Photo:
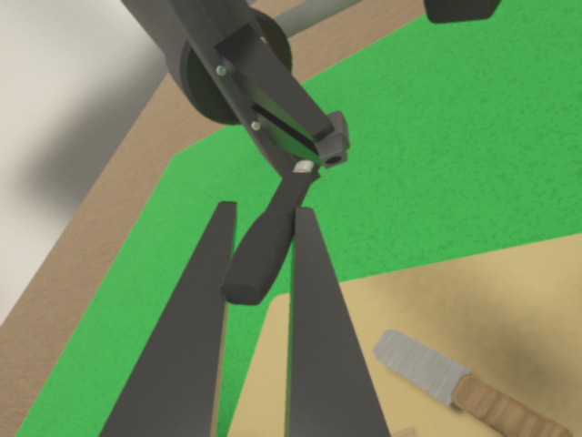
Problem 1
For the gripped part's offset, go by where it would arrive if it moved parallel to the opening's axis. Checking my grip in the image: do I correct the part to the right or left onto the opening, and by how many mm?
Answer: Right, 9 mm
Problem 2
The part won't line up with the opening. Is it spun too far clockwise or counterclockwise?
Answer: It's spun 16° too far clockwise.
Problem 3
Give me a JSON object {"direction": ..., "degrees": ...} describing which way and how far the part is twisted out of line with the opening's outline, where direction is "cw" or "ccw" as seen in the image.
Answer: {"direction": "cw", "degrees": 16}
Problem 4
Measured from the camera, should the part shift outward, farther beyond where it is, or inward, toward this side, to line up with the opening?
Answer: Outward
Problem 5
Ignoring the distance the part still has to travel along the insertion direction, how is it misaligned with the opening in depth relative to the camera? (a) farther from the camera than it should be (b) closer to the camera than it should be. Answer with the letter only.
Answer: b
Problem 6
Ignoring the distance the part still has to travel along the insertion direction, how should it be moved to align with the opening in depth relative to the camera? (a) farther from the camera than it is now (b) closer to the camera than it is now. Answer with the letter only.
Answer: a
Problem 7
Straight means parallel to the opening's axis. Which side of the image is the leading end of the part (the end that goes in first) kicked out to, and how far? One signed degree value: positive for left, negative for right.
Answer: -14°
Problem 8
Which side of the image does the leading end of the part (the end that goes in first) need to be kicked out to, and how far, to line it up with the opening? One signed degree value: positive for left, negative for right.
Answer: 14°
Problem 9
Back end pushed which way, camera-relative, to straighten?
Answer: Away from the camera.
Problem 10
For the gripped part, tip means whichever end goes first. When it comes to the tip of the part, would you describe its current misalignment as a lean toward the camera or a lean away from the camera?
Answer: Away
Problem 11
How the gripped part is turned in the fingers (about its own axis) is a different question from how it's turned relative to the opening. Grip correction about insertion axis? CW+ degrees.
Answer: +14°
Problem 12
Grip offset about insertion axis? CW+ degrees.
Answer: -14°
